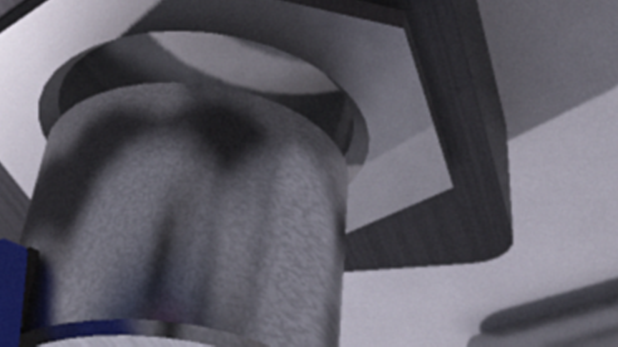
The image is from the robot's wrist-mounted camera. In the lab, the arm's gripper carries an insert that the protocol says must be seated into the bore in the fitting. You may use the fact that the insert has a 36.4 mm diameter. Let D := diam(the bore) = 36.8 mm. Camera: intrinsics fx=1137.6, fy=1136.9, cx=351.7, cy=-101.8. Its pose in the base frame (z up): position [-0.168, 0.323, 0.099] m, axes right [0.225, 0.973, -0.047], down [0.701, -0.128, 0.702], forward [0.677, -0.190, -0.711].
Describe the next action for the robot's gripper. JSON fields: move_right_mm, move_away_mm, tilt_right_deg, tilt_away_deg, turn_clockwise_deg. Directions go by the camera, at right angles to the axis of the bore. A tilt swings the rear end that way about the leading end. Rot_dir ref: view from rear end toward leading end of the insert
{"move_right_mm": 0.0, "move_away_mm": -0.1, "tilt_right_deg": 0, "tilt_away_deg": 0, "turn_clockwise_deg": 0}
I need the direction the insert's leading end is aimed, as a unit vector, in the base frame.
[-0.01, 0.00, -1.00]
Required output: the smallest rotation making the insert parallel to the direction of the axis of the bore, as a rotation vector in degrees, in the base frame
[0, 0, 0]
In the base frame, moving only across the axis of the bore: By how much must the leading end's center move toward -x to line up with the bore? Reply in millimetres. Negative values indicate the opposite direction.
0.1
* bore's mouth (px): (204, 135)
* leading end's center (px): (198, 172)
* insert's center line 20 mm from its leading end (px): (171, 334)
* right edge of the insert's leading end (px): (346, 192)
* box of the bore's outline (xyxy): [54, 42, 352, 212]
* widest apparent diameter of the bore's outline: 299 px
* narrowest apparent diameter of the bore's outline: 166 px
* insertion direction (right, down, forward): [0.05, -0.70, 0.71]
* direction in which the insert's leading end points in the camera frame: [0.05, -0.71, 0.71]
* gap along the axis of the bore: 5.1 mm
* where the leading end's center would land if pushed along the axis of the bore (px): (204, 136)
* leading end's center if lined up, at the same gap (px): (198, 171)
